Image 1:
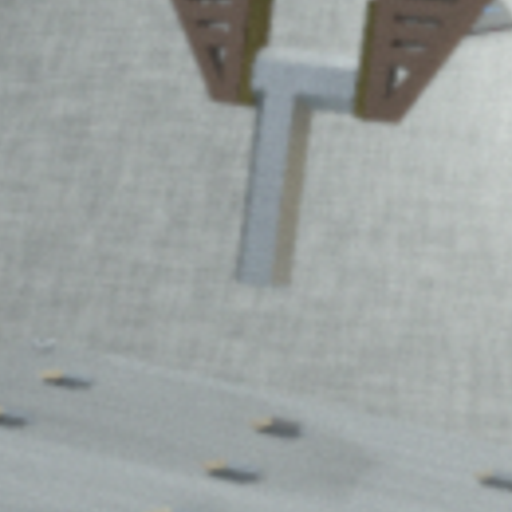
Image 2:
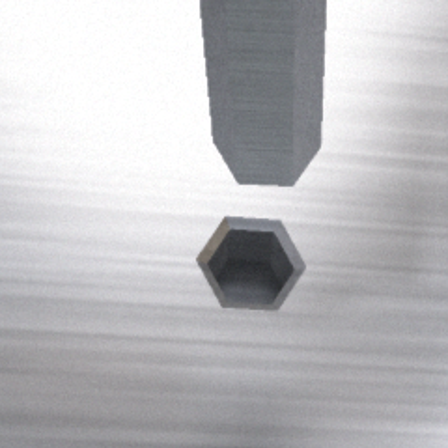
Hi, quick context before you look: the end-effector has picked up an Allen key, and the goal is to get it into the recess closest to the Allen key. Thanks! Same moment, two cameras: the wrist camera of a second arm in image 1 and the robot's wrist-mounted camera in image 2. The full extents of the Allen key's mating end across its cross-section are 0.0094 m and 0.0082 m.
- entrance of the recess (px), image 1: (233, 471)
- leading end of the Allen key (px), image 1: (261, 286)
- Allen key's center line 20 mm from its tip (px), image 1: (277, 163)
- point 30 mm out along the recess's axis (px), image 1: (260, 298)
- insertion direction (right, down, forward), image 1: [-0.16, 0.92, 0.35]
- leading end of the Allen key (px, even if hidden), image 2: (266, 148)
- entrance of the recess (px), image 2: (251, 263)
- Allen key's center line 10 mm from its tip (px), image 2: (265, 77)
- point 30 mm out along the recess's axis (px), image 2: (265, 150)
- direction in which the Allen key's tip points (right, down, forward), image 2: [-0.10, 0.31, 0.94]
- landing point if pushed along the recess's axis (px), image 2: (251, 269)
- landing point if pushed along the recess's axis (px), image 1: (232, 472)
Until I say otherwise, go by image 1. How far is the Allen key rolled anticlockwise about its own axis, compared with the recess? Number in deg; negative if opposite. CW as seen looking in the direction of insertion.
0
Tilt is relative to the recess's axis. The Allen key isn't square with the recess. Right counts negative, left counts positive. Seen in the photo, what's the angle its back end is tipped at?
2°
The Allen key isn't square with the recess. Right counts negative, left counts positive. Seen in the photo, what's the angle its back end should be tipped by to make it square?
-2°
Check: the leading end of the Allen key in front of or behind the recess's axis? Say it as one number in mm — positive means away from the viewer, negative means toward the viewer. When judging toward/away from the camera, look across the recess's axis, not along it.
-1
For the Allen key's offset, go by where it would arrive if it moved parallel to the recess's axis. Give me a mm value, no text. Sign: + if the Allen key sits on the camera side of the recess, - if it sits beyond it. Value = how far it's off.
1
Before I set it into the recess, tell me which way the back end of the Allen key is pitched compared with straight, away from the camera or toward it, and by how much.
Away from the camera by 10°
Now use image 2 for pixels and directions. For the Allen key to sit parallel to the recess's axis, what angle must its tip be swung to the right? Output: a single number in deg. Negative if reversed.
-5
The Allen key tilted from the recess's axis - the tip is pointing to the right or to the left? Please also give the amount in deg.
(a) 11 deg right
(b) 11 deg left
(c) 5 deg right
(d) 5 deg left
c
